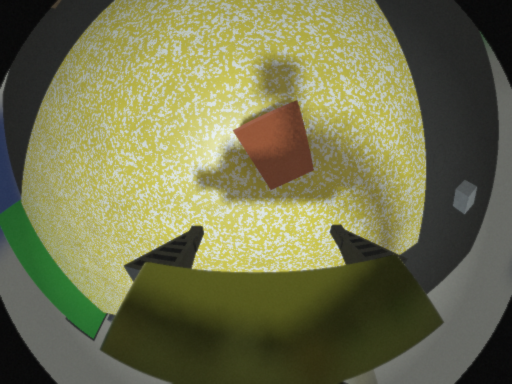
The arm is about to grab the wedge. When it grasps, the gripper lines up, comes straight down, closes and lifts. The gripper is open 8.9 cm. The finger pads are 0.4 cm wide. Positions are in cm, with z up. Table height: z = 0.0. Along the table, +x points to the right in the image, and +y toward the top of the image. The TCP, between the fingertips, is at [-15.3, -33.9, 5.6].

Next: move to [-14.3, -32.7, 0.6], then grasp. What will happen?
It slips out of the fingers as they lift.

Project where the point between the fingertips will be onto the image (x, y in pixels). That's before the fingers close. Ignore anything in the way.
[275, 186]
